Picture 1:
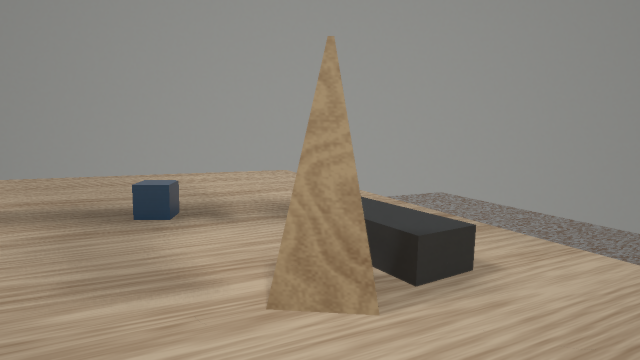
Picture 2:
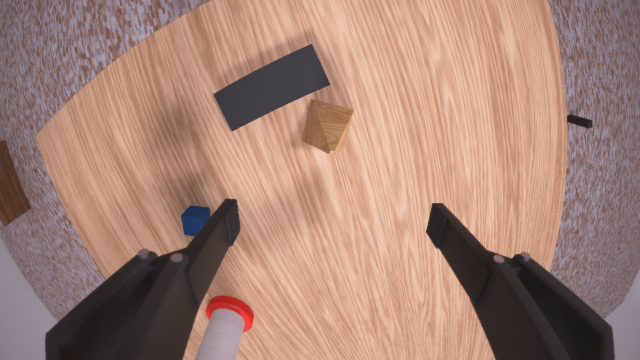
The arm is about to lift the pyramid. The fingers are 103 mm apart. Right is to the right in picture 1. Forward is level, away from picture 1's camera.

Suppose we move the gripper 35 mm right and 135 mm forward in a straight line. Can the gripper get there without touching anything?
Yes.
